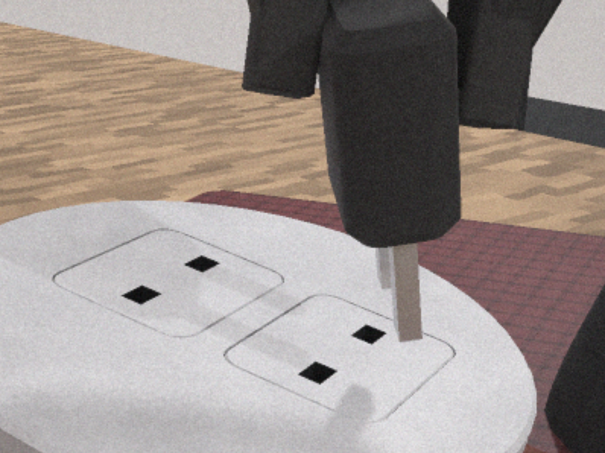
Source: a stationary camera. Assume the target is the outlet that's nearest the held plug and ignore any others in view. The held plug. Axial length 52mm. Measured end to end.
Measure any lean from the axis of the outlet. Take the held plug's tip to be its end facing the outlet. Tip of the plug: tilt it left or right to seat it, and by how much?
Left by 17.2°
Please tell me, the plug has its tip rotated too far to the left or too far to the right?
Too far to the right.
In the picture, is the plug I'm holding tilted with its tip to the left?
No
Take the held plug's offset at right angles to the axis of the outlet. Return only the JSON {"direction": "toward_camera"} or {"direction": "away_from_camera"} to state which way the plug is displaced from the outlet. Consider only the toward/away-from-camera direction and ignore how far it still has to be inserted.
{"direction": "toward_camera"}
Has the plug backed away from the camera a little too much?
No
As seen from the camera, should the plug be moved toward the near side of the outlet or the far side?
far
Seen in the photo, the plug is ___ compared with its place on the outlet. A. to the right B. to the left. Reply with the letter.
A
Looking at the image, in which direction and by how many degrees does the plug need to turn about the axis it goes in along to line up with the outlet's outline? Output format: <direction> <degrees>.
clockwise 33.9
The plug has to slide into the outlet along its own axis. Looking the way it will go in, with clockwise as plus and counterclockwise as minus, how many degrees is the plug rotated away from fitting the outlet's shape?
-33.9°
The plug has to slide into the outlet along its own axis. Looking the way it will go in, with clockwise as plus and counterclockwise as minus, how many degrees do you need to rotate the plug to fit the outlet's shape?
+33.9°
